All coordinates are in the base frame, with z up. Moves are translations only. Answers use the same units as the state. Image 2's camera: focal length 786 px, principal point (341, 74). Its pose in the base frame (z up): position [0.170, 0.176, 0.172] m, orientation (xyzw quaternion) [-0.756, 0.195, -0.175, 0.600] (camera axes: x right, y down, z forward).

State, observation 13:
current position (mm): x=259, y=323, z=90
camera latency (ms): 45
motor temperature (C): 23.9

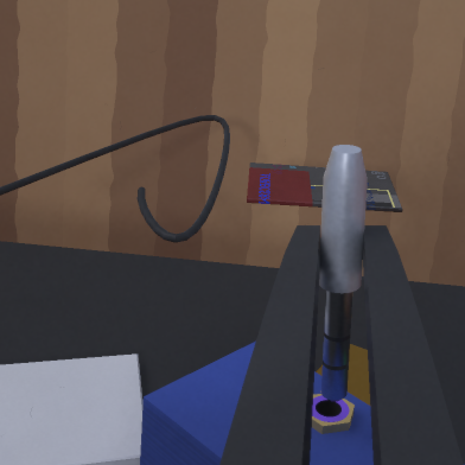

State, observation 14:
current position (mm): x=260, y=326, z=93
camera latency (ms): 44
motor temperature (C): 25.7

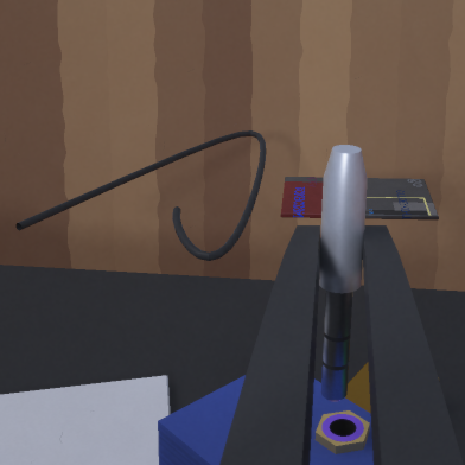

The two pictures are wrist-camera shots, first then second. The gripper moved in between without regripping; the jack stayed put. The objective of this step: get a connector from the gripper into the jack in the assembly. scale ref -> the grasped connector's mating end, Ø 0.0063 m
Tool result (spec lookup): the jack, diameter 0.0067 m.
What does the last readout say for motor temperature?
25.7 C
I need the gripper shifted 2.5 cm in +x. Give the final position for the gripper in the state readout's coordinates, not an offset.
x=285, y=326, z=93
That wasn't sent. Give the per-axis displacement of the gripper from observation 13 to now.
x=1, y=3, z=3
